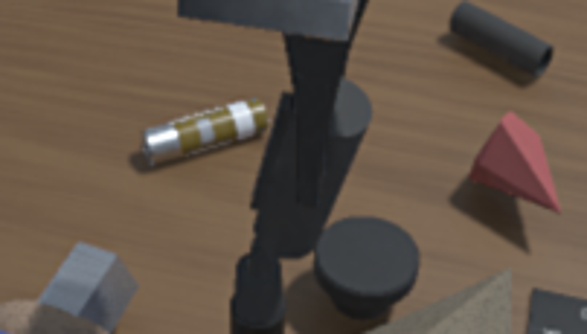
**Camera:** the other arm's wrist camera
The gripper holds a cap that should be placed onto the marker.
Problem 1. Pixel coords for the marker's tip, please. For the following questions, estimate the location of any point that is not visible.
(259, 242)
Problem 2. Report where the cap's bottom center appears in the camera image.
(286, 232)
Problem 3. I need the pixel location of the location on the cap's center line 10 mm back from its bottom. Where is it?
(294, 209)
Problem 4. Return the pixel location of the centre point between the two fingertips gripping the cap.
(318, 164)
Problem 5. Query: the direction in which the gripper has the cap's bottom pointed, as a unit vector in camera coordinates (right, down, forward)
[-0.18, 0.54, 0.82]
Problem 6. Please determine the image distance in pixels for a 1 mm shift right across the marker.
4.1
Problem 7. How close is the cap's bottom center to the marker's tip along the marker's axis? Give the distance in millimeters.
2.0 mm
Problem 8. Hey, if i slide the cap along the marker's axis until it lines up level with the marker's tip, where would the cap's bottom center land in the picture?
(285, 237)
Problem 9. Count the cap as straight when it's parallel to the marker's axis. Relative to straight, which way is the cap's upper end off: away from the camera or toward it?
Its upper end is off toward the camera.
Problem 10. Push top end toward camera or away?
away
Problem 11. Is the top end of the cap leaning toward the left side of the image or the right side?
Right side
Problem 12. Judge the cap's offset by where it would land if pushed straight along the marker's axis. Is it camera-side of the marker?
No.
